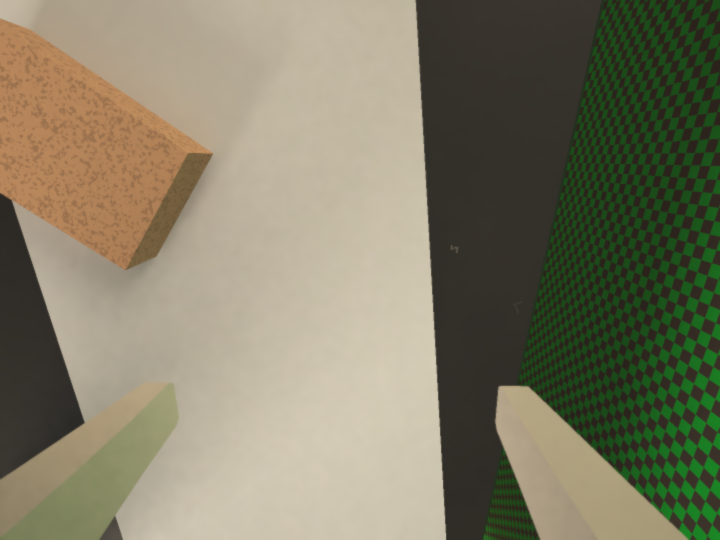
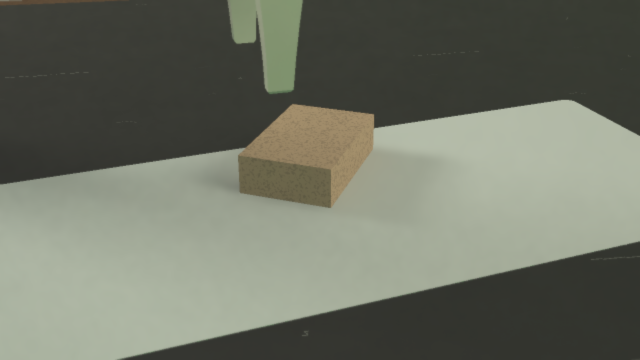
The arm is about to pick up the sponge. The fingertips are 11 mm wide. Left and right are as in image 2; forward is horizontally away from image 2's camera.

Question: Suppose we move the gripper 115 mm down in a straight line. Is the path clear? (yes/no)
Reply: yes
